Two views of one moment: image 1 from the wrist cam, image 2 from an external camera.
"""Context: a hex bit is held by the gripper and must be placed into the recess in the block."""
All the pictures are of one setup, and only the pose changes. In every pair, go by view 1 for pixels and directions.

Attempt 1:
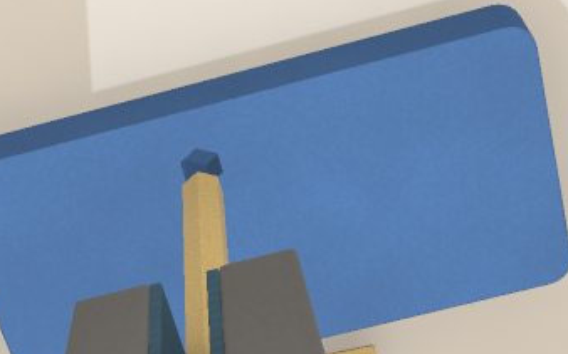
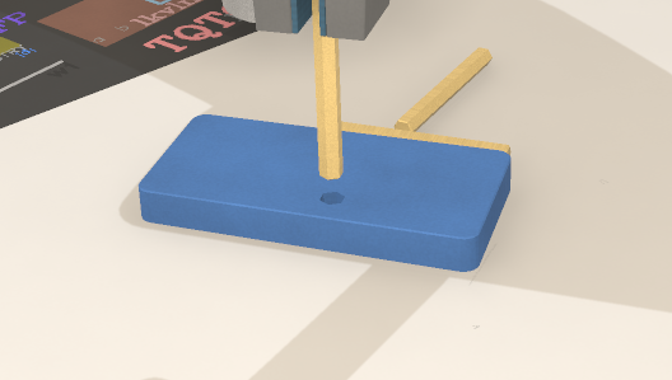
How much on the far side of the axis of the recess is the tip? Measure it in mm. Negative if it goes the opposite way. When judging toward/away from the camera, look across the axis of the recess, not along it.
0.0
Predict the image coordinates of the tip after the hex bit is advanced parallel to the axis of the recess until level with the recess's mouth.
(201, 167)

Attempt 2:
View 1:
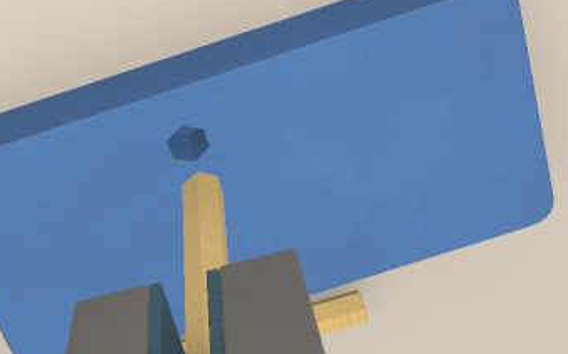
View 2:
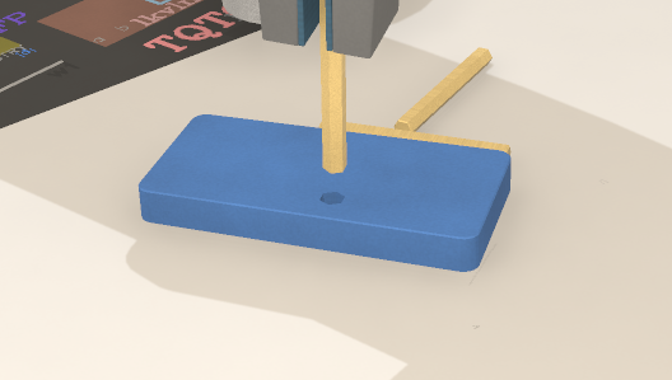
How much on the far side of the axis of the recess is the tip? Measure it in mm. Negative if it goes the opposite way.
3.6
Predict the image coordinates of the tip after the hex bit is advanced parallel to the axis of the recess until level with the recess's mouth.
(197, 163)
